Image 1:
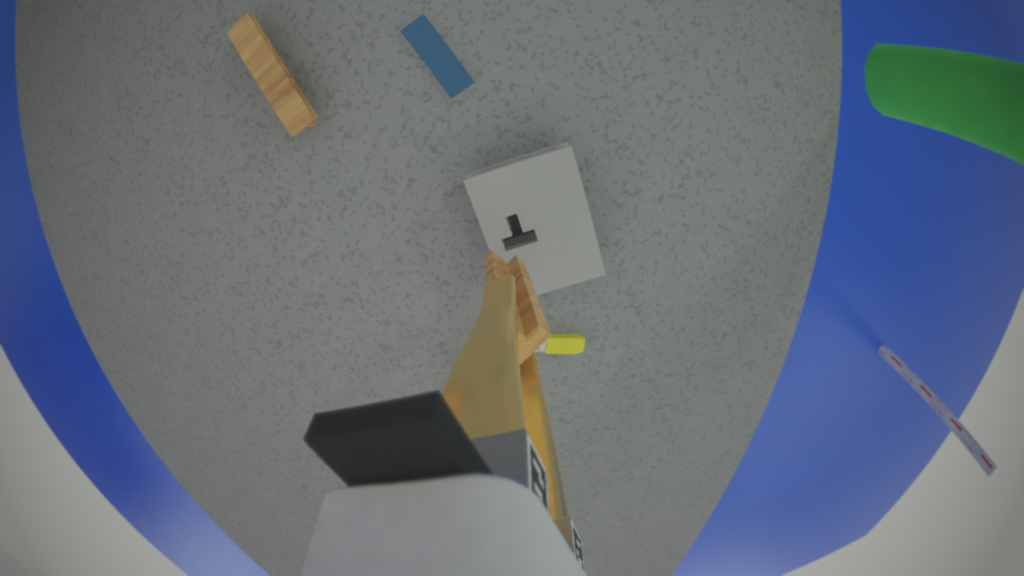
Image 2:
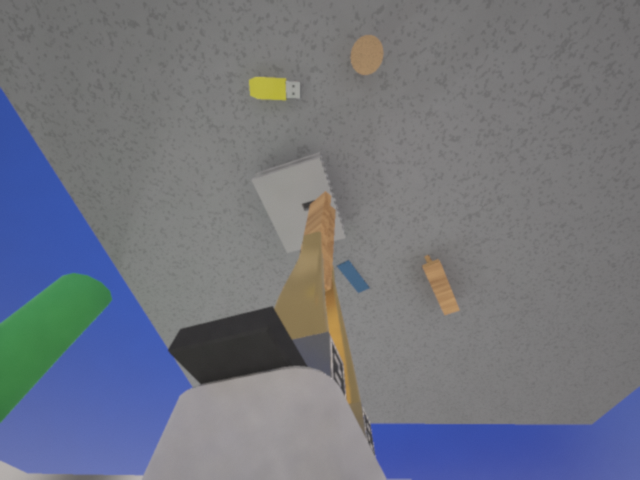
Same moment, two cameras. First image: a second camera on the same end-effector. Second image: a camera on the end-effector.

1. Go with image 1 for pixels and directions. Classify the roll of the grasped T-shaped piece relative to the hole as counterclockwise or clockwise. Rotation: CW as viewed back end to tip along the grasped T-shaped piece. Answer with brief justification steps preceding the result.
Across its tip, its midline runs from (490, 273) to (510, 252)
Matched to the hole, that would run from (486, 268) to (514, 258)
So it's rolled about 28° counterclockwise
Final answer: counterclockwise

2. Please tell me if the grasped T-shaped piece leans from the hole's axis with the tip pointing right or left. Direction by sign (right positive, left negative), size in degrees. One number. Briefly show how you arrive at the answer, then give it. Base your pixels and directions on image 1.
Tip at (500, 263)
10 mm back along its center line: (501, 268)
If it were straight, that would be at (500, 270)
The difference has a component of 1.1 px right
At about 1.78 px/mm, that's 1.1 / 1.78 = 0.6 mm
Its back end leans asin(0.6 / 10) = 3° that way, so its tip points left
Final answer: -3

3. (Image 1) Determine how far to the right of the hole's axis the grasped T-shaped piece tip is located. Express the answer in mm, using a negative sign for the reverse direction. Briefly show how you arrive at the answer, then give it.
Tip at (500, 263), hole at (516, 231)
Gap along the axis ≈ 15.9 mm
Pushed straight in, it lands at (500, 252)
Its miss has a component of 17.4 px left
Scale that way ≈ 1.63 px/mm
Offset = 17.4 / 1.63 = 10.7 mm
Final answer: -10.7

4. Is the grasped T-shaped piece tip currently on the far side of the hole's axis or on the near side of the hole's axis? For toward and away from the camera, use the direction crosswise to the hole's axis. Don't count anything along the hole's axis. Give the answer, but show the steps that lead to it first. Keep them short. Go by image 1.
Image 1: tip at (500, 263), hole at (516, 231)
Image 2: tip at (325, 204), hole at (315, 210)
Let g be the gap along the axis, d the offset away from image 1's camera, and s the offset to the right in image 1
s ≈ -10.7 mm
In image 1 it looks 17.5 mm out along the axis: 0.33 g + 0.94 d + 0.06 s = 17.5
In image 2 it looks -6.2 mm out along the axis: 0.45 g - 0.88 d + 0.12 s = -6.2
Solving: g = 15.9 mm, d = 13.7 mm
Final answer: far side
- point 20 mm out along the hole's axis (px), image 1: (518, 242)
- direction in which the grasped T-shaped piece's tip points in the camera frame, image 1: [-0.08, -0.36, 0.93]
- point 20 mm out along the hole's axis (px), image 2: (314, 220)
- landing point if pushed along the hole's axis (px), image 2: (325, 196)

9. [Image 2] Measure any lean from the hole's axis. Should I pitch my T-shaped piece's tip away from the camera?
Yes.

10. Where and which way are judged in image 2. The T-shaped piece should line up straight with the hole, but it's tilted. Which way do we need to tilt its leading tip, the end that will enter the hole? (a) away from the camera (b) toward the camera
a
